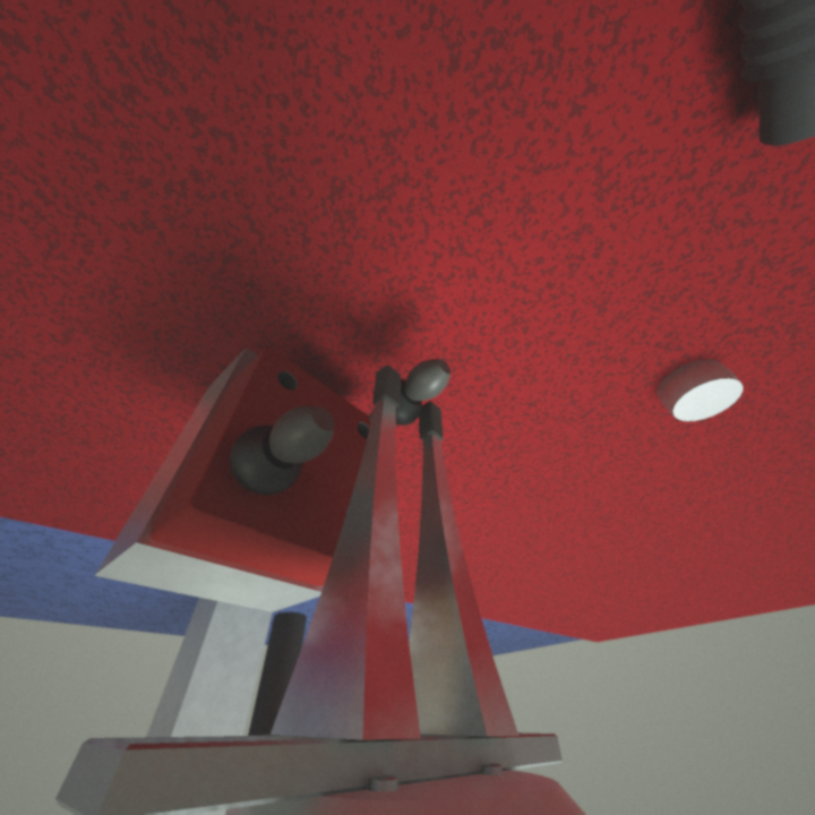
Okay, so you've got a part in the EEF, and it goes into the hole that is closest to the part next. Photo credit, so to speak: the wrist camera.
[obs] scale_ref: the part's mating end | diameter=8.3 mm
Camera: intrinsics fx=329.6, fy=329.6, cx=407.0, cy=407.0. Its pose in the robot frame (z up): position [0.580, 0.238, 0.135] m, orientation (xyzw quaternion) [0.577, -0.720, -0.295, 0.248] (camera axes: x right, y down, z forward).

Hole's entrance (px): (364, 430)
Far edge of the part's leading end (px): (379, 417)
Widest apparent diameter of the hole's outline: 17 px
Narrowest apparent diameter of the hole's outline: 10 px
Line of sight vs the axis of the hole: 54°
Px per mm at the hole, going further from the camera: 1.2
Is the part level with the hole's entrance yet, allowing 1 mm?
No
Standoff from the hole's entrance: 9 mm
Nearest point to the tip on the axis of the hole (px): (377, 421)
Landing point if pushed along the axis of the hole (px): (362, 428)
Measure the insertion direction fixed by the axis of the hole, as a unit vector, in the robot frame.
[-0.49, 0.87, 0.00]
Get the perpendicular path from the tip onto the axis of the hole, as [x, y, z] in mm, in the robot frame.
[-1.4, -0.8, 0.2]
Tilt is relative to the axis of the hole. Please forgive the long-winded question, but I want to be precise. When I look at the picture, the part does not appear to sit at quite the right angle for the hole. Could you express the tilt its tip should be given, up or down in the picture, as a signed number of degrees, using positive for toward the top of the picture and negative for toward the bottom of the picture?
+4°
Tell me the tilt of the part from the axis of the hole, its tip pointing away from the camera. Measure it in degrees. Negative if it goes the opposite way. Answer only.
6
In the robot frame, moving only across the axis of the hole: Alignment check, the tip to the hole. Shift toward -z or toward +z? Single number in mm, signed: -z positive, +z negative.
0
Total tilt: 7°
